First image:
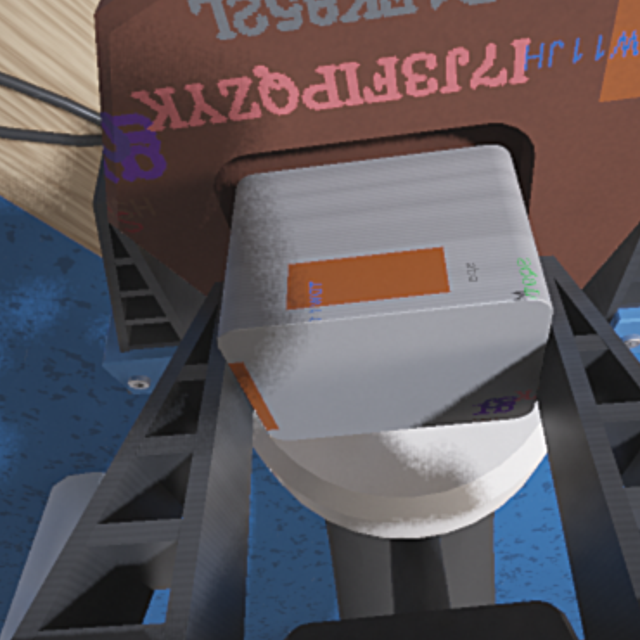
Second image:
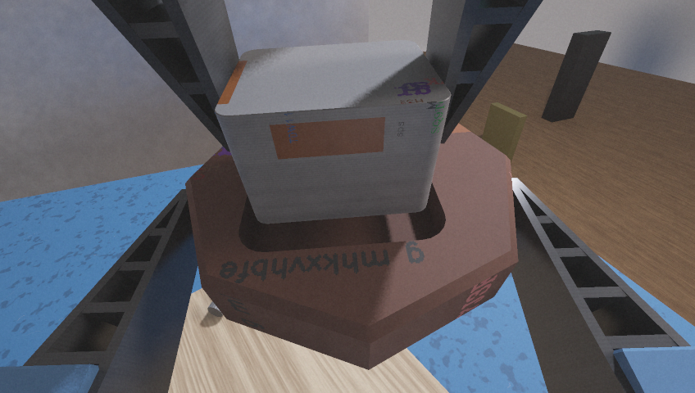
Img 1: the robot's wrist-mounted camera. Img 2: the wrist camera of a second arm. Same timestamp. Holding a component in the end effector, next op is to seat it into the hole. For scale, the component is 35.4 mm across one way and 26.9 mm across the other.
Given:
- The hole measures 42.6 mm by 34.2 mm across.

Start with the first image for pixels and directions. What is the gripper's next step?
It's lined up and straight, so push it straight in.
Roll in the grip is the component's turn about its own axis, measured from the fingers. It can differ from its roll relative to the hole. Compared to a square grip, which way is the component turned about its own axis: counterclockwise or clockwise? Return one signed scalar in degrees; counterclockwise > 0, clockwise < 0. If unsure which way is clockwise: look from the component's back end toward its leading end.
3
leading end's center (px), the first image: (380,232)
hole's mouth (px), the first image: (381,232)
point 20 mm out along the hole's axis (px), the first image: (390,347)
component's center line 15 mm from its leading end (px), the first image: (387,318)
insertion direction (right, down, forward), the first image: [-0.05, -0.79, 0.61]
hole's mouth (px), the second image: (339,185)
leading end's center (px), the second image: (339,174)
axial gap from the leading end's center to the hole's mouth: 1.8 mm
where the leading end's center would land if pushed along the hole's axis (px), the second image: (339,180)
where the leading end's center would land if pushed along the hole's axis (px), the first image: (380,223)
